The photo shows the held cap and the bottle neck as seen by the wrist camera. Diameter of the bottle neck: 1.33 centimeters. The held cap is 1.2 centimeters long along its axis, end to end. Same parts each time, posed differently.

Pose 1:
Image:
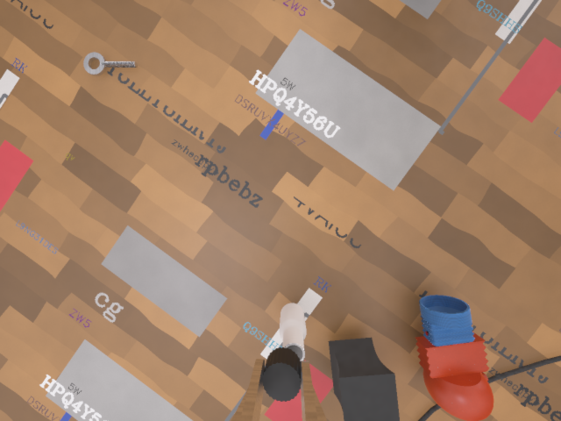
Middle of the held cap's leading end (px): (283, 364)
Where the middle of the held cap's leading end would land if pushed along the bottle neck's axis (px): (284, 353)
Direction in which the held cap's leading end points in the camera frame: [0.11, 0.00, 0.99]

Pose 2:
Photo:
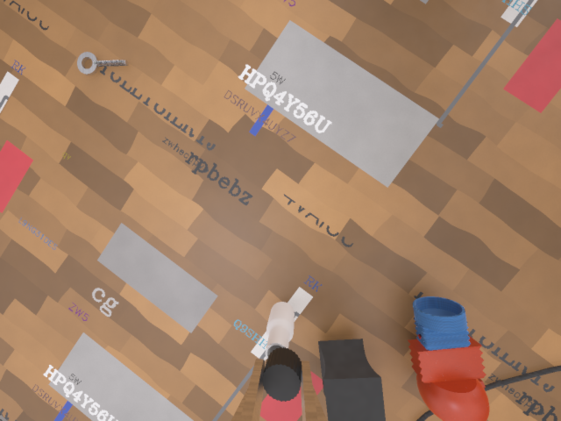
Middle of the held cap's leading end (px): (284, 364)
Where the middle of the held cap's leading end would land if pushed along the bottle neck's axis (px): (284, 355)
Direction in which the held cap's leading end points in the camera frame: [0.14, -0.06, 0.99]

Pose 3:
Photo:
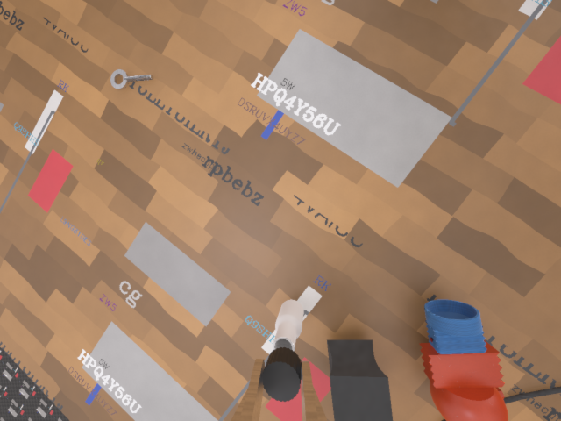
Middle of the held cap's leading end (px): (284, 365)
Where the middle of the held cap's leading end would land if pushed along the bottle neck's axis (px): (287, 350)
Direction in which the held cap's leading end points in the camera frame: [0.18, 0.03, 0.98]

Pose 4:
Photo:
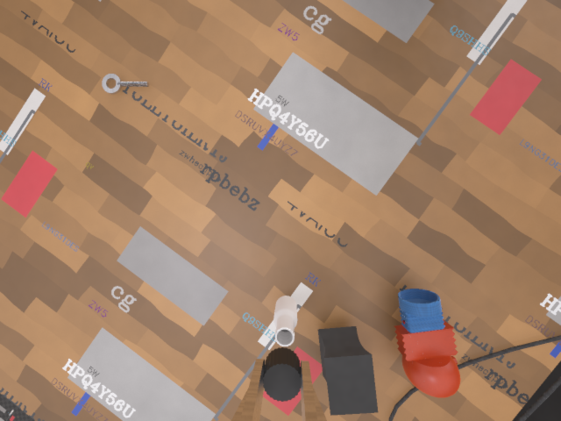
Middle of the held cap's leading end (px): (282, 364)
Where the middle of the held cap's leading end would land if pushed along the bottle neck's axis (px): (284, 332)
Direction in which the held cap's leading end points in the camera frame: [0.03, -0.03, 1.00]

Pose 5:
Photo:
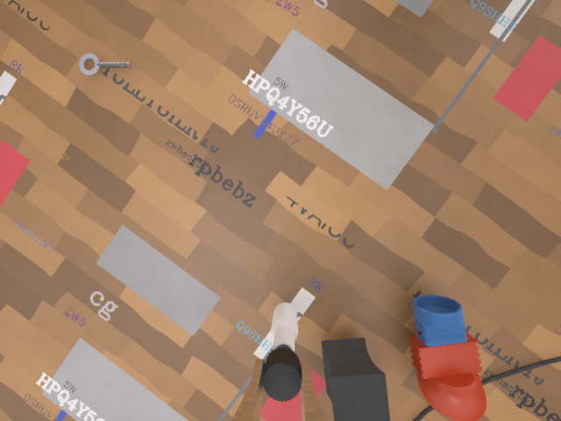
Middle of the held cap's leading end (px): (282, 364)
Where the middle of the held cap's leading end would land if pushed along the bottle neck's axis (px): (283, 353)
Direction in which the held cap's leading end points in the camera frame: [0.05, -0.01, 1.00]

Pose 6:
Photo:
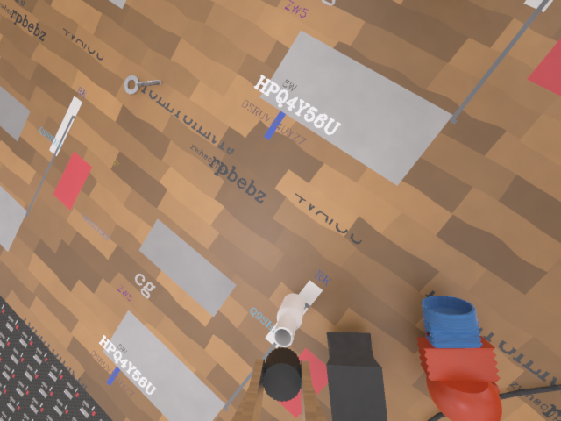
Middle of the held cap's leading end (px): (282, 364)
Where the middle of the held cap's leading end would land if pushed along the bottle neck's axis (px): (289, 341)
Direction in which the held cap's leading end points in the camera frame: [0.05, -0.01, 1.00]
